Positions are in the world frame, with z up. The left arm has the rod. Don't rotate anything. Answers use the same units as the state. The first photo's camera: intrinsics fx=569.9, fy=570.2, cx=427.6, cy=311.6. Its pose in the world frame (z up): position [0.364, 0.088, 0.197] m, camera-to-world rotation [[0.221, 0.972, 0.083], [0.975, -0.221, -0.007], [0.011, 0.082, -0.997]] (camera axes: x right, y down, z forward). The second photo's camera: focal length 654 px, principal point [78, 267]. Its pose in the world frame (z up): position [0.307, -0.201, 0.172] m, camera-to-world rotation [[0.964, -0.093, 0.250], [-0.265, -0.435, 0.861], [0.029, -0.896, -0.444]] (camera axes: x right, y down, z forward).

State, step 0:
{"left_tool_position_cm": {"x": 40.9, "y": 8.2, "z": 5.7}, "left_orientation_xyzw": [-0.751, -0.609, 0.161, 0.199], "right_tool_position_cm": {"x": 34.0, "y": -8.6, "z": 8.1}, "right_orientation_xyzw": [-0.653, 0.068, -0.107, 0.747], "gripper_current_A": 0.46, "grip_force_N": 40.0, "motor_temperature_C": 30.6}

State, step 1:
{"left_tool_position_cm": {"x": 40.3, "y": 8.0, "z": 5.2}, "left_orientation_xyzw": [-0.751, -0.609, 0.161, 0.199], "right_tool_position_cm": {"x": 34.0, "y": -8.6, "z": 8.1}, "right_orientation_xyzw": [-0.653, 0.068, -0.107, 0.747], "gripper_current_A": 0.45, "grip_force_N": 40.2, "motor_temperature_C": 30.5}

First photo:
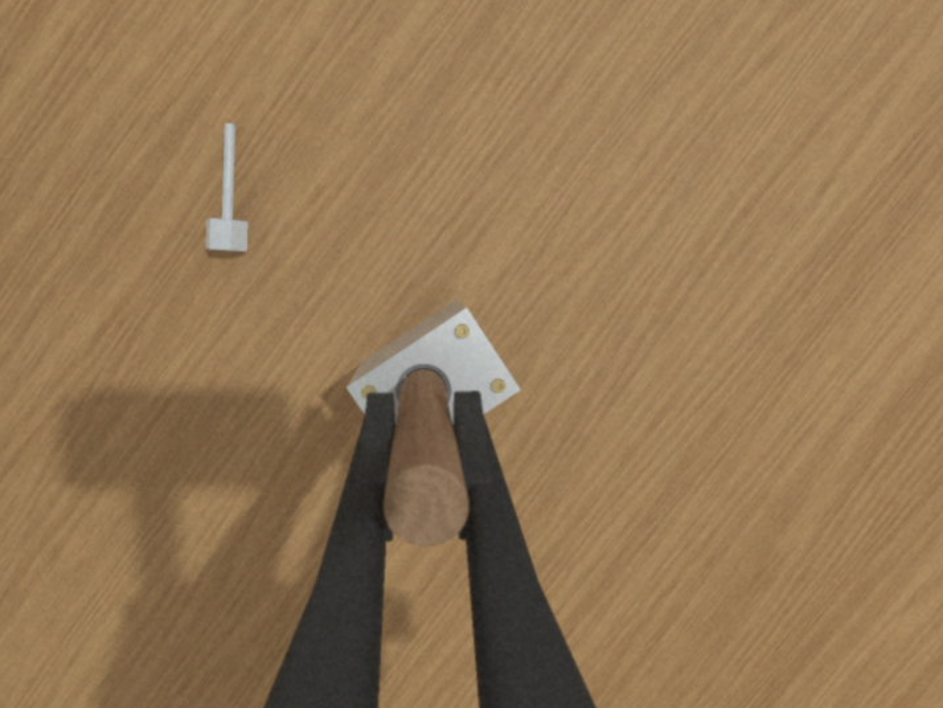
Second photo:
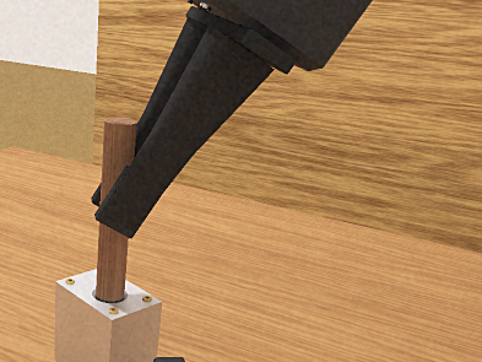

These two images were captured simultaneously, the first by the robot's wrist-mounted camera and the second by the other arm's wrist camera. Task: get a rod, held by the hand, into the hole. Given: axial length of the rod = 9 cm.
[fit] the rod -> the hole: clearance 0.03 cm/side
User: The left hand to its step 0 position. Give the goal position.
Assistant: {"x": 40.9, "y": 8.2, "z": 5.7}
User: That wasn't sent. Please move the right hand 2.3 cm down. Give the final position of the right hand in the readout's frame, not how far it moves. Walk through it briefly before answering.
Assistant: Now at {"x": 34.0, "y": -8.6, "z": 8.1}
Move by {"x": 0.0, "y": 0.0, "z": -2.3}
x: 34.0 + 0.0 = 34.0
y: -8.6 + 0.0 = -8.6
z: 8.1 - 2.3 = 5.8
Final answer: {"x": 34.0, "y": -8.6, "z": 5.8}
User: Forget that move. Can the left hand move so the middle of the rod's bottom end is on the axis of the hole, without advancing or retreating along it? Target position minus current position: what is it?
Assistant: {"x": 0.0, "y": 0.0, "z": 0.0}
